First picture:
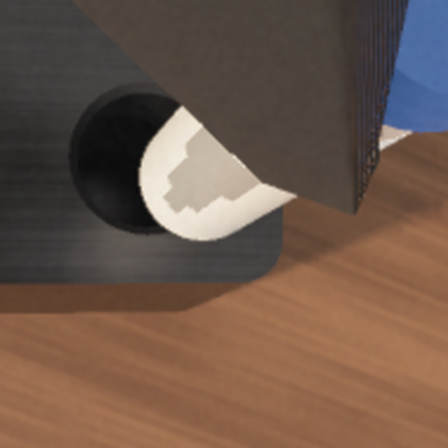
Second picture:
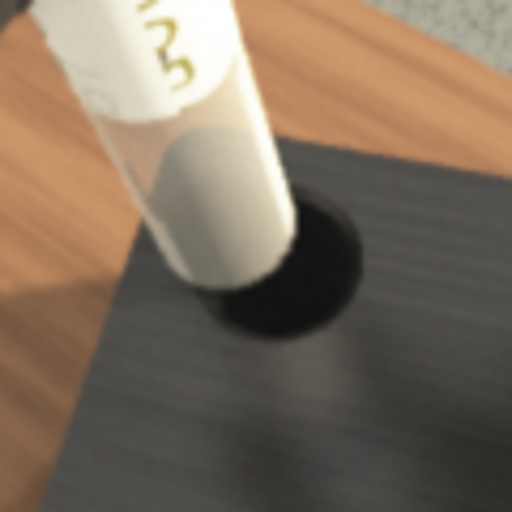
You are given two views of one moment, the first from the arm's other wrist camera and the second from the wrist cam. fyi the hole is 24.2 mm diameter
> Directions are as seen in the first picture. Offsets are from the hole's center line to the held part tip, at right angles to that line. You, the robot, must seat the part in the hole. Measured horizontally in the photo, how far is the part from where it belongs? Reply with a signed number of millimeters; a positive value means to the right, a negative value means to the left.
+10 mm
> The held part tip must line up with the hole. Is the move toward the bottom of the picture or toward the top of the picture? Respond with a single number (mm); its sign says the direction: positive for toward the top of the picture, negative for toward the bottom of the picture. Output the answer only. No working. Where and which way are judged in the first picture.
+3
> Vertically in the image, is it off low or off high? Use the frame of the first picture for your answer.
Low
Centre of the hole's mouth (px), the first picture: (147, 157)
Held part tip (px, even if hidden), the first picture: (200, 179)
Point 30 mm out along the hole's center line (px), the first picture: (180, 117)
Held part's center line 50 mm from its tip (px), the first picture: (280, 114)
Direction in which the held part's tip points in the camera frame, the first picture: [-0.36, 0.02, 0.93]
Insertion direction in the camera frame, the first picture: [-0.35, 0.02, 0.94]
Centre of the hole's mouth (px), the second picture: (276, 262)
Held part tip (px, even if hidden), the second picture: (226, 228)
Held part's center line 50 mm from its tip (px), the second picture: (158, 68)
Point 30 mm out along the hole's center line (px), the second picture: (247, 179)
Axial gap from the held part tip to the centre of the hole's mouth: 0 mm
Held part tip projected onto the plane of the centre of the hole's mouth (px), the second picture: (226, 229)
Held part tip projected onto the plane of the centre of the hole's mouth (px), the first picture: (200, 179)
